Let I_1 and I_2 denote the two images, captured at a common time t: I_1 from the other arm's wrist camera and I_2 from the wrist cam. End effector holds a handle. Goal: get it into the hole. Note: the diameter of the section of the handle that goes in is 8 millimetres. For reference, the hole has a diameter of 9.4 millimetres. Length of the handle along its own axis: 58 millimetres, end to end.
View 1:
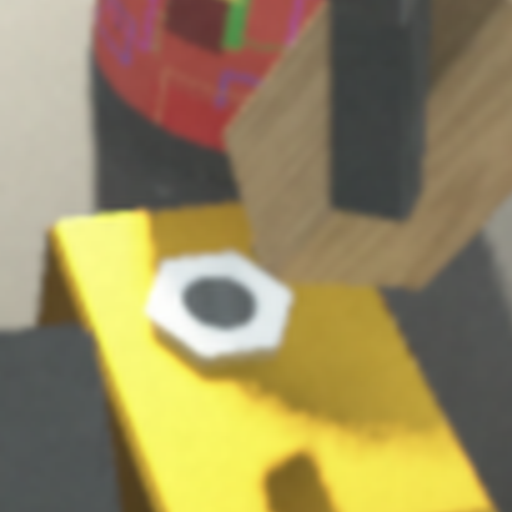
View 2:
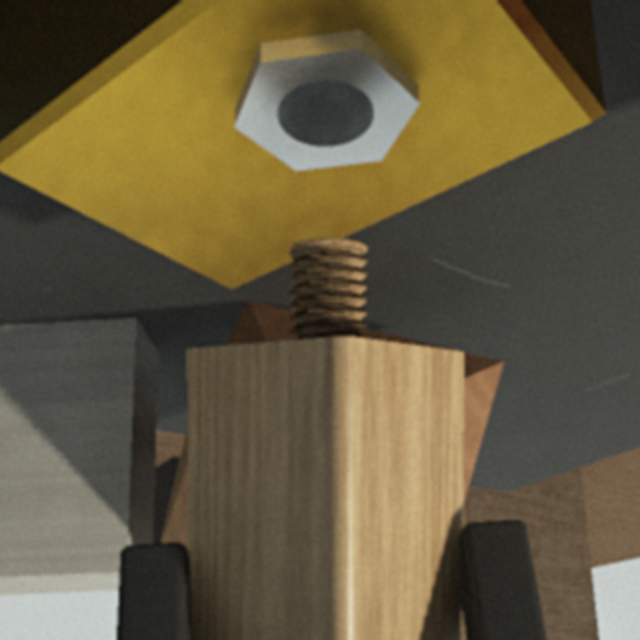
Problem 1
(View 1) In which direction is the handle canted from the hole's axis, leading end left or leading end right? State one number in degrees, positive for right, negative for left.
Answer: -19
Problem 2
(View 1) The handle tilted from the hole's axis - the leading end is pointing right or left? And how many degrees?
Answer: Left, 19°
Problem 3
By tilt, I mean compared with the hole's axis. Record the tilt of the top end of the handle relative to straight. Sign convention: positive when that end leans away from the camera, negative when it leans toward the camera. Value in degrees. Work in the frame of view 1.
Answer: -6°
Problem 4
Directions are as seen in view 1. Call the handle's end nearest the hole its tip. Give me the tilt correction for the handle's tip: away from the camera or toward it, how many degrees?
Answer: Toward the camera, 6°
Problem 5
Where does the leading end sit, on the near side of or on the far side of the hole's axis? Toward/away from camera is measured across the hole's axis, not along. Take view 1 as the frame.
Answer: Near side
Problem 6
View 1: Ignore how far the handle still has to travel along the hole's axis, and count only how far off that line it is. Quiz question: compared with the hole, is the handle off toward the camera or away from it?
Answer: Toward it
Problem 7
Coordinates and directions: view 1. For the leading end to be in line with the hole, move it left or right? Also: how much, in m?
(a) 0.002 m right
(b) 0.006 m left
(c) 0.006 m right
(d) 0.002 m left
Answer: b
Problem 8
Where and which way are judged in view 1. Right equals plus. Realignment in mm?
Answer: -6 mm
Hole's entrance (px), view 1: (219, 302)
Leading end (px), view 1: (281, 257)
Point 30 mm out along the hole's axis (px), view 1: (258, 112)
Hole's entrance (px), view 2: (325, 115)
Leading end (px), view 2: (328, 246)
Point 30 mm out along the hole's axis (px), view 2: (334, 406)
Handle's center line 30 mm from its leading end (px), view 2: (328, 545)
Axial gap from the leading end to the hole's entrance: 0.011 m
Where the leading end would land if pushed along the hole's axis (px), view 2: (325, 155)
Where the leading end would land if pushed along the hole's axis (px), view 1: (266, 320)
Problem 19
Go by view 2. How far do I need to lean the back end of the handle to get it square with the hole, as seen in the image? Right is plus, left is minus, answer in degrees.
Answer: 2°
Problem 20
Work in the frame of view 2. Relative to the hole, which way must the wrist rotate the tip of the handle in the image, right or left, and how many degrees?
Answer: Left, 2 degrees
